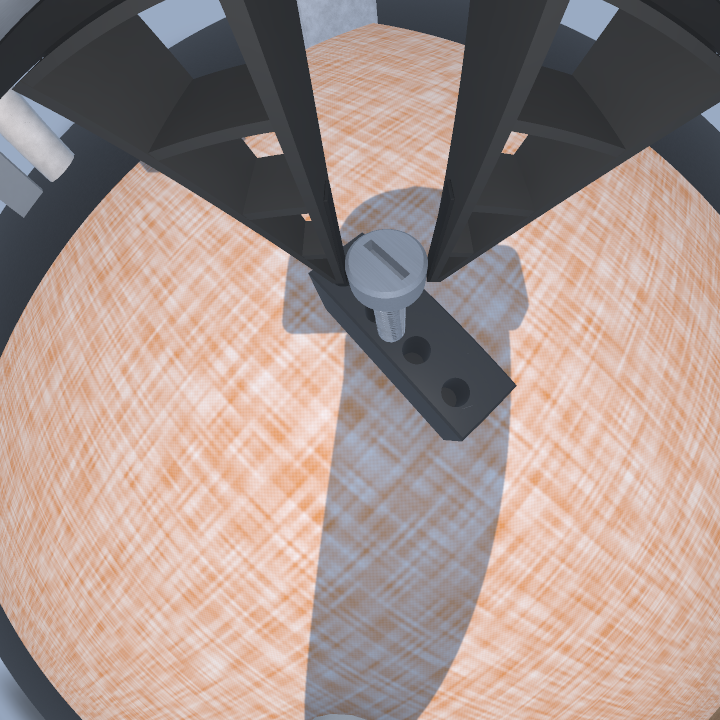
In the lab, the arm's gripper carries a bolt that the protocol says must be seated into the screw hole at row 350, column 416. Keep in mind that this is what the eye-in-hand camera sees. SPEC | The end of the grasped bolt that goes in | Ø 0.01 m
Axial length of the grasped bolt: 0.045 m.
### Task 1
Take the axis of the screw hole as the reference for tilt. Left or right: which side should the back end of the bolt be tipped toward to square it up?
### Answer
Right
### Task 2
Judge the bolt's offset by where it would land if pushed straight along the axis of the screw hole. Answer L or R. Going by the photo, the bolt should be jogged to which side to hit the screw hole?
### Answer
R
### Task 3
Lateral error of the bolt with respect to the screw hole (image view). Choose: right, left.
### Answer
Left
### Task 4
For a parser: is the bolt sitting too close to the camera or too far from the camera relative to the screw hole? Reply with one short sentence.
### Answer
It is too far from the camera.
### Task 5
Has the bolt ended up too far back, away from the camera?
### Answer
Yes
